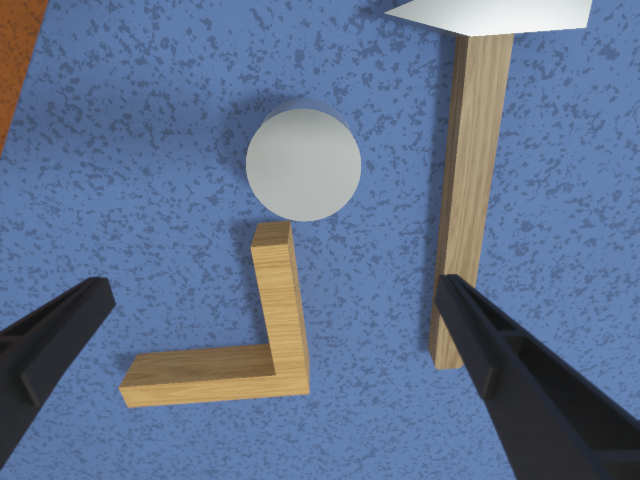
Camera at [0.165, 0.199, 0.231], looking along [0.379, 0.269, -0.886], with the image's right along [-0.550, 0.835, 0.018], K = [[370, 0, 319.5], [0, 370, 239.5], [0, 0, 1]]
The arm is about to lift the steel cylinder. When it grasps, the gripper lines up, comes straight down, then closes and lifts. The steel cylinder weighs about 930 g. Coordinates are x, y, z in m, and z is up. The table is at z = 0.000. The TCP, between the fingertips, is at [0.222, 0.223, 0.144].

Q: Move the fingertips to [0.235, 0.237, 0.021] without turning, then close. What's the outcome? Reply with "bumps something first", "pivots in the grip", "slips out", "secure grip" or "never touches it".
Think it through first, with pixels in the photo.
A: Open fingertips: [226, 196] and [379, 195]
Their height above the table: 0.021 m
Way in: clear.
The fingers overlap it by 0.021 m from their tips.
They meet a corner or a slope.
That's too steep for friction to hold.
Answer: slips out
